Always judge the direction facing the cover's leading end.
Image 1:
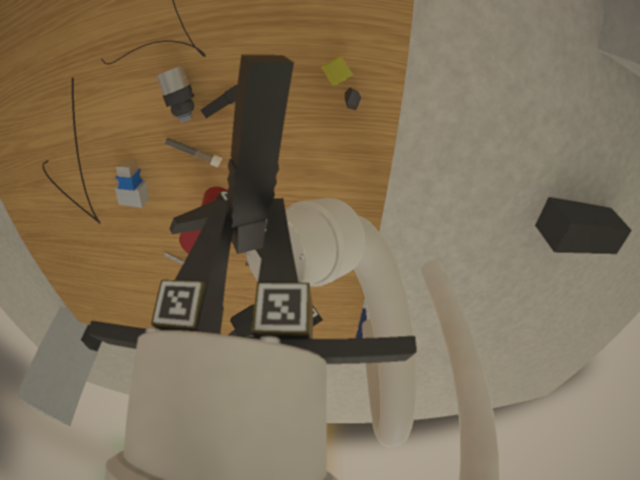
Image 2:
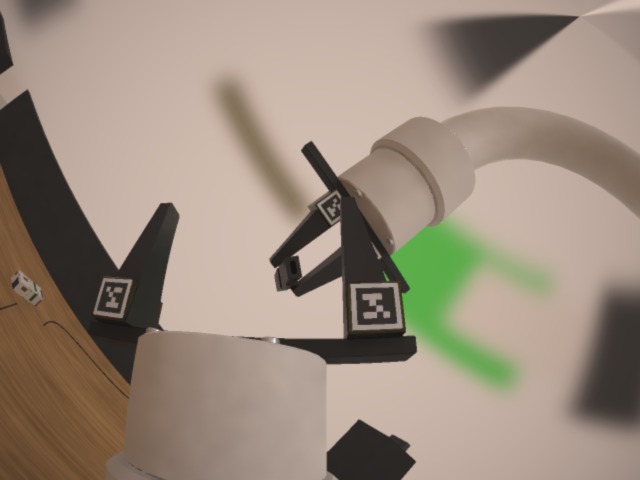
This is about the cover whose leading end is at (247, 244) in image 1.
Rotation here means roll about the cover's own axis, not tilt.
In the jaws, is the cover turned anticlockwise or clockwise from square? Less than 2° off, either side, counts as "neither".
Clockwise

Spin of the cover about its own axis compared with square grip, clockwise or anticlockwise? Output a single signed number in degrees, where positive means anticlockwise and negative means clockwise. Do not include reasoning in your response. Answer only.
-30
